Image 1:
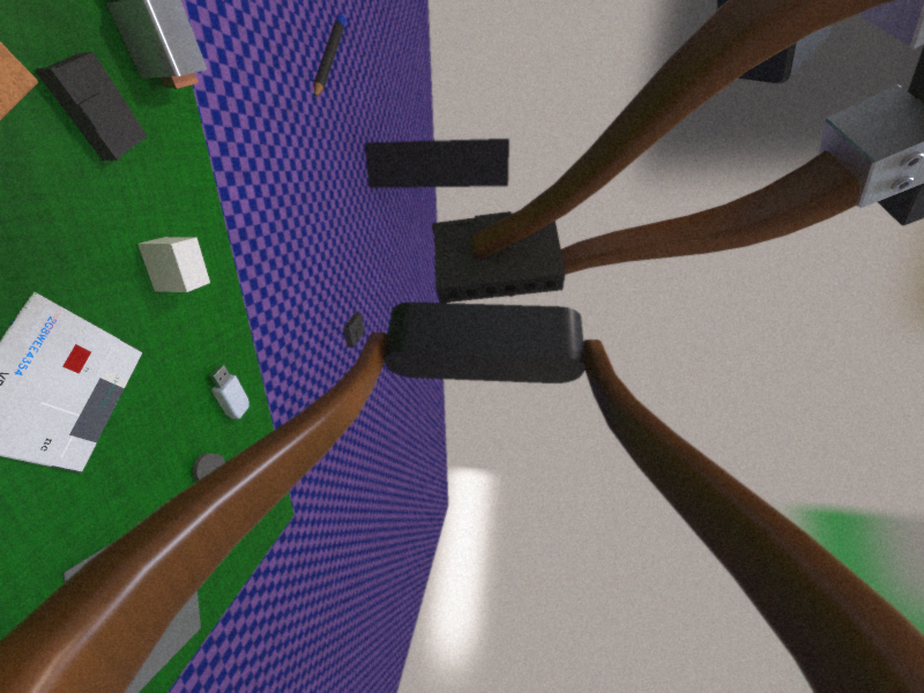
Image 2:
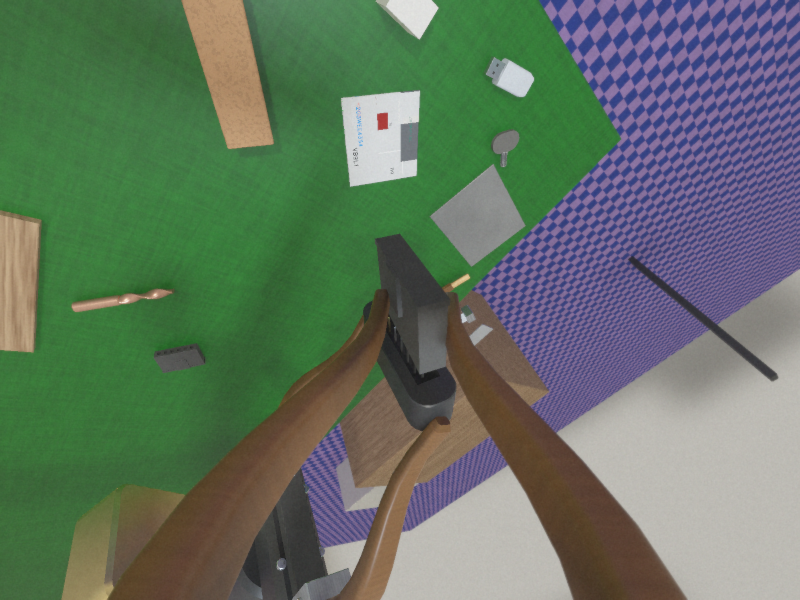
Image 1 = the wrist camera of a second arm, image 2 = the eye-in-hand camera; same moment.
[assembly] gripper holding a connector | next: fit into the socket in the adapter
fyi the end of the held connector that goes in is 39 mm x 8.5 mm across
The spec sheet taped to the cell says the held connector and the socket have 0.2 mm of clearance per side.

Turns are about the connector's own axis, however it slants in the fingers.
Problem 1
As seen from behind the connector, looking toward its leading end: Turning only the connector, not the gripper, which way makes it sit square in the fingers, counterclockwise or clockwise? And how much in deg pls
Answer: 22 degrees clockwise
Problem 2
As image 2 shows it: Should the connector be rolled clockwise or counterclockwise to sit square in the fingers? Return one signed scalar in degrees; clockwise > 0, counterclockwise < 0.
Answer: 22
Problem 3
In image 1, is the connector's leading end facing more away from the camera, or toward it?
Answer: toward
